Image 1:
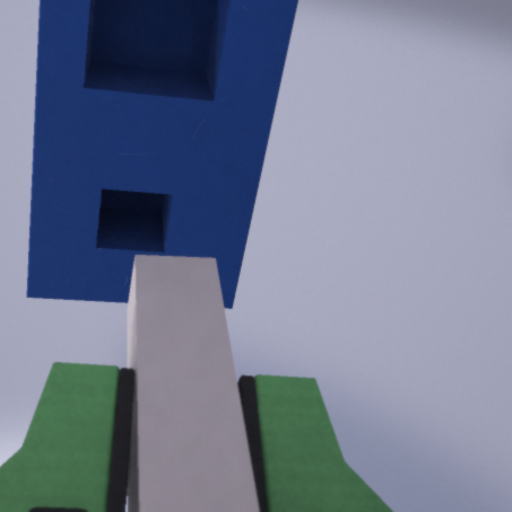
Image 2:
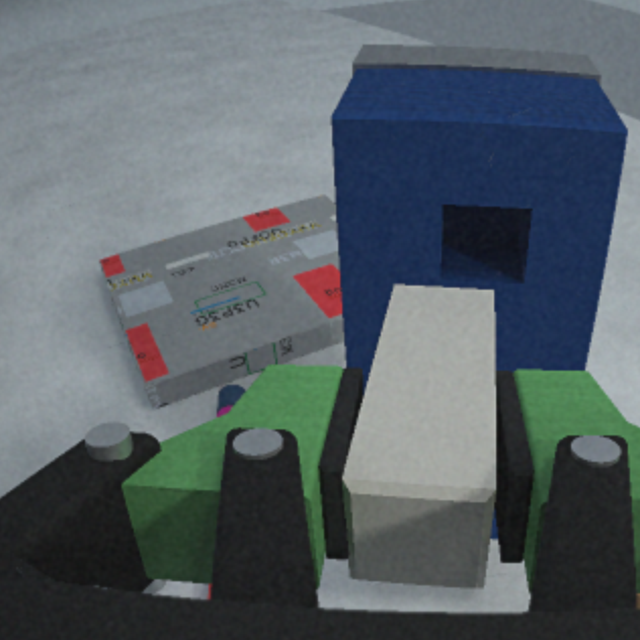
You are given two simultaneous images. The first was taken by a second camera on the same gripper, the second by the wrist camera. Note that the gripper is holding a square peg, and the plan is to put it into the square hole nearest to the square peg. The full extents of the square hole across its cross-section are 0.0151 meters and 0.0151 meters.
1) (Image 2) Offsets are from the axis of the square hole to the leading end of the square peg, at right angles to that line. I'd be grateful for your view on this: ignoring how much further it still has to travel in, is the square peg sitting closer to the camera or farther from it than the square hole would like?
farther

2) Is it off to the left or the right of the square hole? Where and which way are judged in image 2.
left

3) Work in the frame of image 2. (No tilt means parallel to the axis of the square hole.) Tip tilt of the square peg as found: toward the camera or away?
As found, the tip is tilted 7° away from the camera.

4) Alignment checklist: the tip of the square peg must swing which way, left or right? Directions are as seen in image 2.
left

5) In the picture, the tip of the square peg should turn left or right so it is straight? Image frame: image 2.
left

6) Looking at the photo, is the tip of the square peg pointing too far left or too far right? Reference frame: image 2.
It's pointing too far right.
